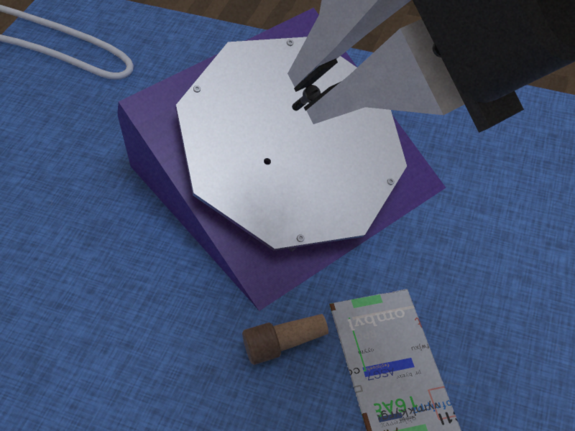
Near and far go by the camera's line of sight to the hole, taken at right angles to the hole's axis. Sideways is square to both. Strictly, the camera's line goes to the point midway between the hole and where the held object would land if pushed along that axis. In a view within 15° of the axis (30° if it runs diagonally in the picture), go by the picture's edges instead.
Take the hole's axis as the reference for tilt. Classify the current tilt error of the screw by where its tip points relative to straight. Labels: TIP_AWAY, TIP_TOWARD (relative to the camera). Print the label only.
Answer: TIP_AWAY
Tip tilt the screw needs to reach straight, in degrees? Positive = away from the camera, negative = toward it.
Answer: -7°
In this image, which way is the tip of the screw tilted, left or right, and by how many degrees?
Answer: Left, 9 degrees
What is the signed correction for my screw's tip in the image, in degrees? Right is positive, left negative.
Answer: 9°
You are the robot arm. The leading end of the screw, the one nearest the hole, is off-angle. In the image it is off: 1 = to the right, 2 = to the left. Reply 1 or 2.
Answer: 2
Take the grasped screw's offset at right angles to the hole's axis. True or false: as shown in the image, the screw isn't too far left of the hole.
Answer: False
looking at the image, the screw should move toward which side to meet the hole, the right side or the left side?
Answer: the right side
